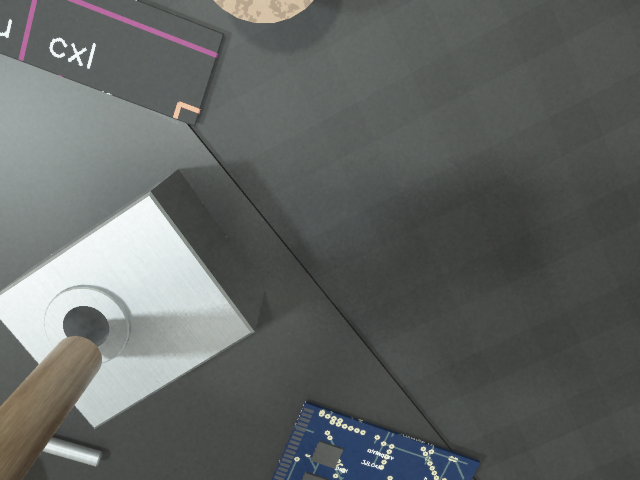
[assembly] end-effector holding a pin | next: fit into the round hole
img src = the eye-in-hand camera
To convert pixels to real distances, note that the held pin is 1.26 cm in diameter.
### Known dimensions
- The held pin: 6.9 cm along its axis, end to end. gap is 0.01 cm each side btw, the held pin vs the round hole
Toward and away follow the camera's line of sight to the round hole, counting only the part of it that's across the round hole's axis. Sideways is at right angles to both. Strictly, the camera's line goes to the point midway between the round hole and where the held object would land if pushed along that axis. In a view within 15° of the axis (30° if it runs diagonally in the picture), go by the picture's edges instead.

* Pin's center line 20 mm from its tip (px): [45, 397]

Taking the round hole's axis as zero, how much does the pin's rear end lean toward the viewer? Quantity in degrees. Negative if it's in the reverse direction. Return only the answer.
1
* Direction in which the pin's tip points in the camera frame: [-0.01, -0.27, 0.96]
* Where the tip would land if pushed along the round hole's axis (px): [92, 340]
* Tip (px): [77, 358]

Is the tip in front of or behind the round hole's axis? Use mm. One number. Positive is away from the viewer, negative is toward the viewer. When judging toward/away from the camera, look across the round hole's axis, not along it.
2.2
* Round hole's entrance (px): [86, 327]
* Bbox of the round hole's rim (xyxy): [62, 305, 109, 348]
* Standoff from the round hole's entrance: 10.5 mm
